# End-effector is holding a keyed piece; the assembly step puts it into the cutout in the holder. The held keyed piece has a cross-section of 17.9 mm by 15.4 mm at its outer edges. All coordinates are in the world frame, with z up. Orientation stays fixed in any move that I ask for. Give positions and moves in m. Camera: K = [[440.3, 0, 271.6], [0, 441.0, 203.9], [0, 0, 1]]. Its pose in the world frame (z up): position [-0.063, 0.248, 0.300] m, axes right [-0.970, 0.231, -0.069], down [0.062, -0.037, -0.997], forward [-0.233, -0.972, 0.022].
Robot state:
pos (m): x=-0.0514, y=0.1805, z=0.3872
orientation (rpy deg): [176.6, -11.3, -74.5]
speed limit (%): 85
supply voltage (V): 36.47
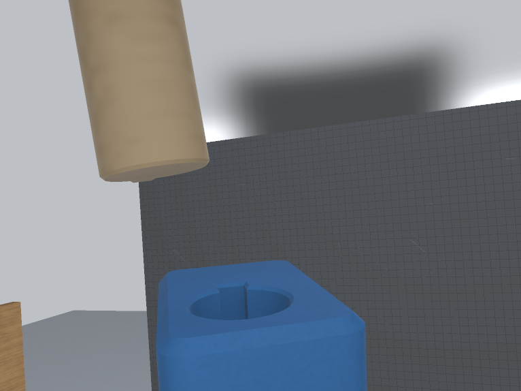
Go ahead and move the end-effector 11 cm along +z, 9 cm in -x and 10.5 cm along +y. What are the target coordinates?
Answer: x=-0.1414, y=0.2855, z=0.4972
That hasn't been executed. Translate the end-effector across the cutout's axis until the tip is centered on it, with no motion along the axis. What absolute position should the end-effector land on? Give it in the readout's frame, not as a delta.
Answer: x=-0.0630, y=0.1773, z=0.3876
